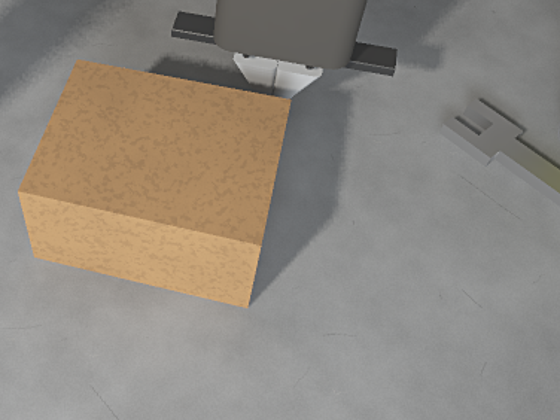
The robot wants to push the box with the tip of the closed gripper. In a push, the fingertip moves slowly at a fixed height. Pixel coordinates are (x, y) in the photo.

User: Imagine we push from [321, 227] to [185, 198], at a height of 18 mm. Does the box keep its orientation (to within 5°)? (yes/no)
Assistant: yes
